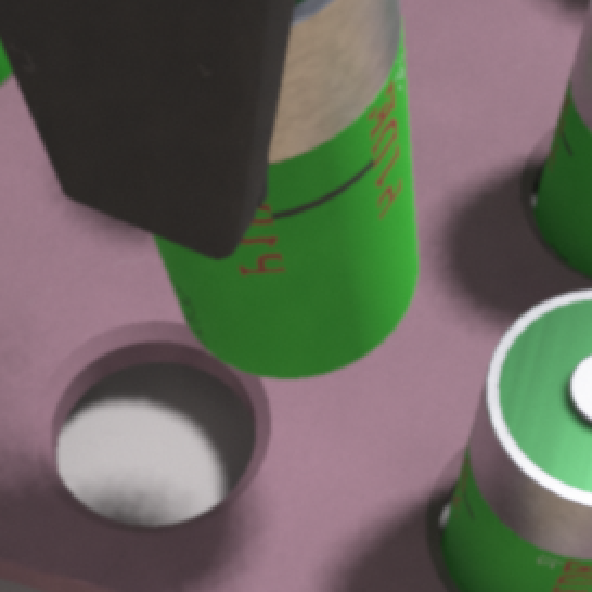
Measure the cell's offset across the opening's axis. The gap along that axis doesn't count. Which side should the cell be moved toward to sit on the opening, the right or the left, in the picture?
left
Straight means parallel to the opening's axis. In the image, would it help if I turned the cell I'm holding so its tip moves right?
No
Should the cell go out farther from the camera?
Yes
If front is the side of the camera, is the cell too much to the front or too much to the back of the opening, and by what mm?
Too much to the front, 4 mm.
